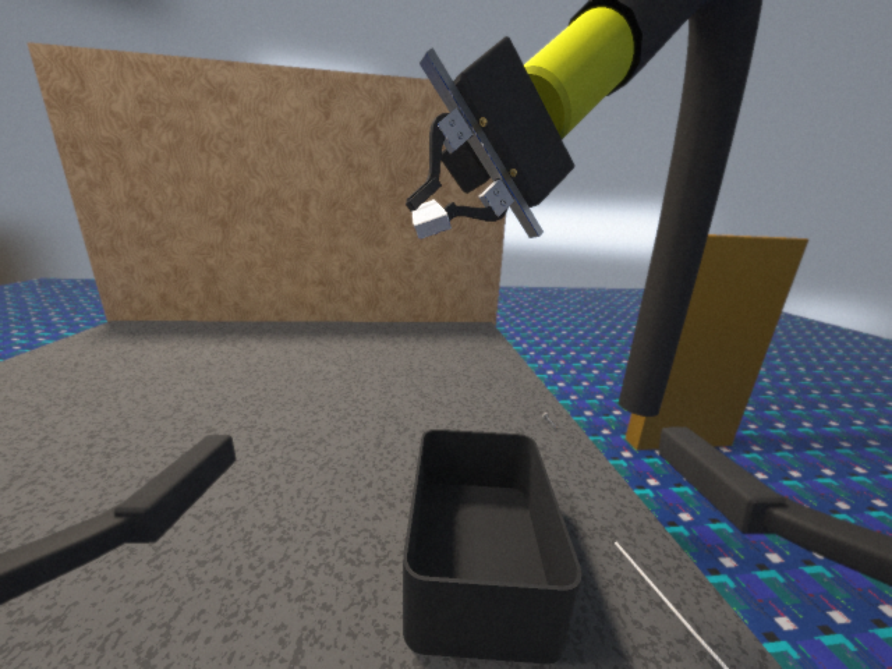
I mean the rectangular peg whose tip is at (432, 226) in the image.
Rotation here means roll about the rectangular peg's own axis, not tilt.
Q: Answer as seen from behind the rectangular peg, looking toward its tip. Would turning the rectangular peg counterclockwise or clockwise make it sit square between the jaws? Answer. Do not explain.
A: clockwise
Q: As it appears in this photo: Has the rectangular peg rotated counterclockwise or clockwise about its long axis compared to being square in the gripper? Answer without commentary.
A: clockwise
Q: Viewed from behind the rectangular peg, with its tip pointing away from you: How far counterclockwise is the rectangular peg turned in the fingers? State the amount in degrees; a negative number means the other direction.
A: +20
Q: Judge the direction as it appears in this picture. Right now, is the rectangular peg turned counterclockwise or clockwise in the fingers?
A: clockwise
